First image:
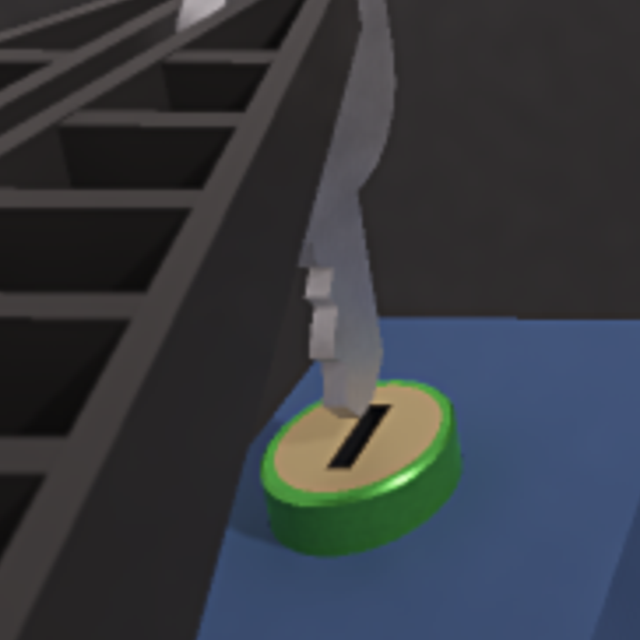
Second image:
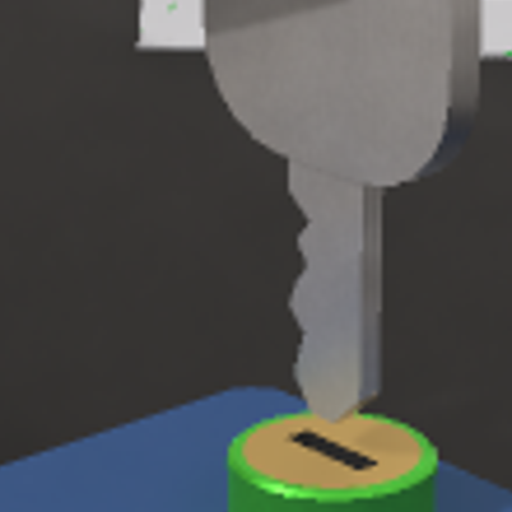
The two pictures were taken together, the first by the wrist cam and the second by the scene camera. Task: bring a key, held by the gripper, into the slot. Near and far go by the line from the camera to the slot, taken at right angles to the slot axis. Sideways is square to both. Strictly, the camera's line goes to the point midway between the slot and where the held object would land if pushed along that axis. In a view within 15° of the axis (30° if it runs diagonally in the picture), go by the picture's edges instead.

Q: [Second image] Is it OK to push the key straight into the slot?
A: Yes. It's lined up and straight, so slide it straight in.
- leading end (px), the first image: (356, 408)
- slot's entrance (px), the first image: (359, 436)
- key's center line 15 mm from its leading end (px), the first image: (332, 272)
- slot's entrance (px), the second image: (332, 450)
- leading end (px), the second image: (331, 414)
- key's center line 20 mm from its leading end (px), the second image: (334, 181)
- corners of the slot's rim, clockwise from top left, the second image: (285, 438), (306, 430), (380, 463), (359, 471)
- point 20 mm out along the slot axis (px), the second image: (336, 221)
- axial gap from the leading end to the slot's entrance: 3.2 mm
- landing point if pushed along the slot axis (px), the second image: (331, 450)
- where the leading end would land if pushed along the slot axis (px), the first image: (360, 436)
